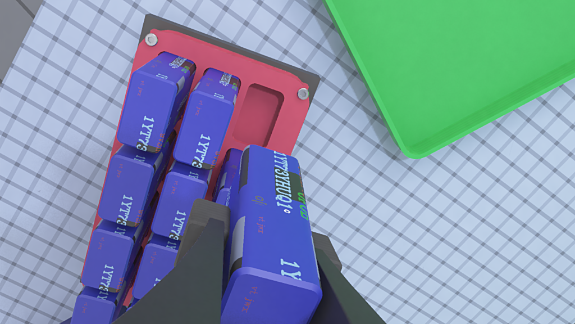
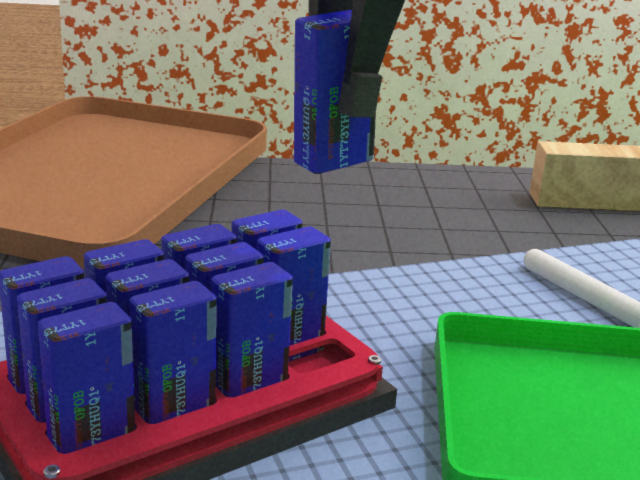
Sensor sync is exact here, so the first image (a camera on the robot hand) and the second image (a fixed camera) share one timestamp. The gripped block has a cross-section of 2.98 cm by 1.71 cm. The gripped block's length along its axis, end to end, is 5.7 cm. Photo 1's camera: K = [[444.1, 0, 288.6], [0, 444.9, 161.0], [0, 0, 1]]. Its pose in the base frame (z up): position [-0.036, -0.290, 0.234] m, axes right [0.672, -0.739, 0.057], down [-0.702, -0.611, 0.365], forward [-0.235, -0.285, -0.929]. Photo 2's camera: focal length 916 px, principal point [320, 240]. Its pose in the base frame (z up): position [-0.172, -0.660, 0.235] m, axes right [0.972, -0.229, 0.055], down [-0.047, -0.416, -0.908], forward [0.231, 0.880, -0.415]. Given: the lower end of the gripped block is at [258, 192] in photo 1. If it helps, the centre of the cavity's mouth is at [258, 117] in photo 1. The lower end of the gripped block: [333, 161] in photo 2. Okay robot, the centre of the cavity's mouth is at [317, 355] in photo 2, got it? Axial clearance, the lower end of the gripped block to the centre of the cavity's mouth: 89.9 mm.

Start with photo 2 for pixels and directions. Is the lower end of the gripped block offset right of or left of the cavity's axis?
Right
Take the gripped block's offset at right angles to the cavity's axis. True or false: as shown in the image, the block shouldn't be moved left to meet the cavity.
False
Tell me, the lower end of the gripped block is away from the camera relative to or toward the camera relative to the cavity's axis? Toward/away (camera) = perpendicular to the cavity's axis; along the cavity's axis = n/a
Away
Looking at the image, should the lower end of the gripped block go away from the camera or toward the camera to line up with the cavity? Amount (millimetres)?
Toward, 1 mm
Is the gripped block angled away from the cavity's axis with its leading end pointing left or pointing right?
Right
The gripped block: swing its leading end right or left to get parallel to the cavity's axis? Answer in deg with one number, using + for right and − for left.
-2
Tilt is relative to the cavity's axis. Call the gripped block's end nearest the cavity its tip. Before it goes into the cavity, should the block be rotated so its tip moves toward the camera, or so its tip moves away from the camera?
It should be rotated so its tip moves toward the camera.
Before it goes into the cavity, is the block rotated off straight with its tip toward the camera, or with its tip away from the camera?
It's rotated with its tip away from the camera.
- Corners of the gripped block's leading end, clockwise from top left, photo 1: [248, 144], [298, 160], [266, 236], [220, 223]
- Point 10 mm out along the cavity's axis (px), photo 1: [257, 122]
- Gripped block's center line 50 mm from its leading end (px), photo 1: [256, 312]
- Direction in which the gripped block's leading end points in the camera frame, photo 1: [-0.05, -0.42, 0.91]
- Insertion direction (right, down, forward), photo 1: [-0.06, -0.36, 0.93]
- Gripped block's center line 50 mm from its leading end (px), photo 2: [337, 36]
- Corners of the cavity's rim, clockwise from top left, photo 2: [276, 355], [334, 336], [358, 355], [300, 375]
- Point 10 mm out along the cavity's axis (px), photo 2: [318, 335]
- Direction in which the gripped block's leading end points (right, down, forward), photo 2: [-0.02, 0.89, 0.46]
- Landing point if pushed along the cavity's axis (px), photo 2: [321, 354]
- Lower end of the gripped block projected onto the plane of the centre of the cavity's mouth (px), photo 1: [259, 113]
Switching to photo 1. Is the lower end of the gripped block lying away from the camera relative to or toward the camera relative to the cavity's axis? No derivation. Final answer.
Toward
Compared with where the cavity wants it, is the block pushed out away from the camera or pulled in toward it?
Pulled in
